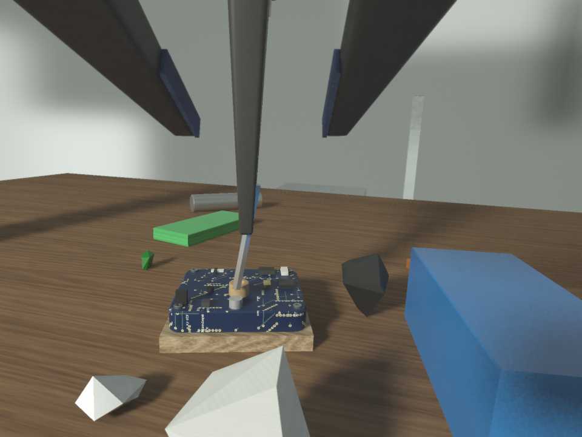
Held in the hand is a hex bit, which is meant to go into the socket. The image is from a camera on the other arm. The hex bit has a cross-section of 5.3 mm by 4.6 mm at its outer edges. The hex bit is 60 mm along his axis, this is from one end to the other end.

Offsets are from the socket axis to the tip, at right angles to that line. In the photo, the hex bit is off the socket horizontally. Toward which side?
The left side
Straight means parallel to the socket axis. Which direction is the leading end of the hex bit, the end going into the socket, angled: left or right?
left
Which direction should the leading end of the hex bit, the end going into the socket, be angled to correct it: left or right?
right
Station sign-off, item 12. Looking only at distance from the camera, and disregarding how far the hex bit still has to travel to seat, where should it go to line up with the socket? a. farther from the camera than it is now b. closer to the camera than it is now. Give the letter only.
a
